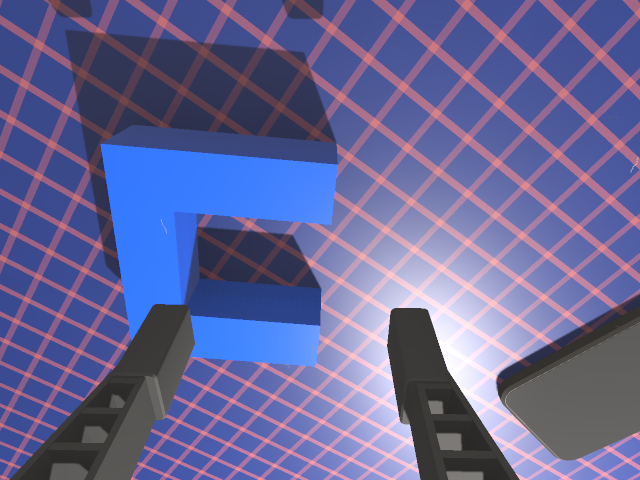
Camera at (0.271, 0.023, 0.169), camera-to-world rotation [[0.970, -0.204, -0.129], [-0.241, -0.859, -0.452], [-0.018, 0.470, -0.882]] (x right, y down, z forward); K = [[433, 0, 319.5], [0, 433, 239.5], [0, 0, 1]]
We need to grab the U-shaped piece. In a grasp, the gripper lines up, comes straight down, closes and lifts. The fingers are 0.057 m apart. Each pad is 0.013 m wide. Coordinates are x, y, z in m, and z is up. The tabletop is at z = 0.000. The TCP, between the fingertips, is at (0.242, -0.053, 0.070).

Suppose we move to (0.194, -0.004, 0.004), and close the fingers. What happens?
A finger hits the U-shaped piece on the way in.

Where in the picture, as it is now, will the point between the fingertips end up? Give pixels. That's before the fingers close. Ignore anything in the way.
(150, 140)

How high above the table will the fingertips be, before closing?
0.004 m

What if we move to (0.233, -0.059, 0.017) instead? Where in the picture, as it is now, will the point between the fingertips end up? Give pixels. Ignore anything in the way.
(283, 256)

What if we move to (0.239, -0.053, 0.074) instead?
(279, 339)
